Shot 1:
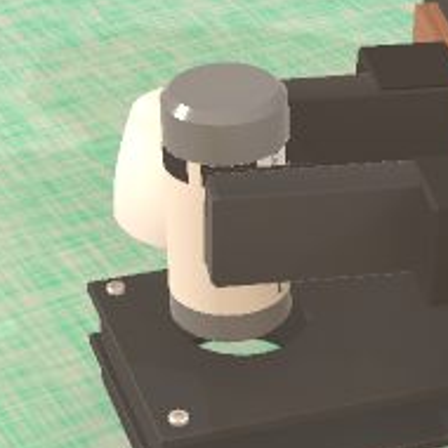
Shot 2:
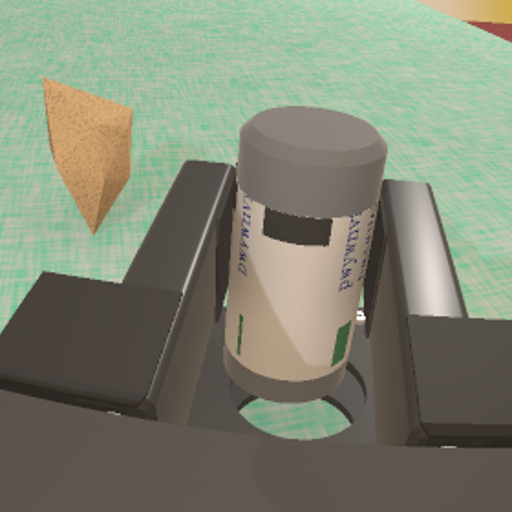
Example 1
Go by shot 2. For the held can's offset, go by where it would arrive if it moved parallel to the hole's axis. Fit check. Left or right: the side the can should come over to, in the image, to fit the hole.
Right
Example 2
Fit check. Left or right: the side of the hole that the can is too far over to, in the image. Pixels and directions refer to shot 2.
Left
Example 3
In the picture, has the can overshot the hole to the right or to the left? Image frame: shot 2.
It has overshot to the left.
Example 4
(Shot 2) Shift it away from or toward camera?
Toward
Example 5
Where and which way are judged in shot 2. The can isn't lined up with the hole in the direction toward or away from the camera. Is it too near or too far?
Too far
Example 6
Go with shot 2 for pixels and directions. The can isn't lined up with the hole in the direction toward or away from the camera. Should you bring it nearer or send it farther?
Nearer
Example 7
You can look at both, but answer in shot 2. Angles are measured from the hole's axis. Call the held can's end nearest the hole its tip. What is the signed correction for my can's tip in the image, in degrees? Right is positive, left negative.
2°
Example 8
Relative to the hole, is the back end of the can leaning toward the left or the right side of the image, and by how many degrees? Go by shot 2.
Toward the right side, 2 degrees
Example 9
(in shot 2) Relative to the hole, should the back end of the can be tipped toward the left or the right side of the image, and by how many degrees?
Toward the left side, 2 degrees
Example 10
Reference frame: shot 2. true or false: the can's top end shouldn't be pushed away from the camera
true
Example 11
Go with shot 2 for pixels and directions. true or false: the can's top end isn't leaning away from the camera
false
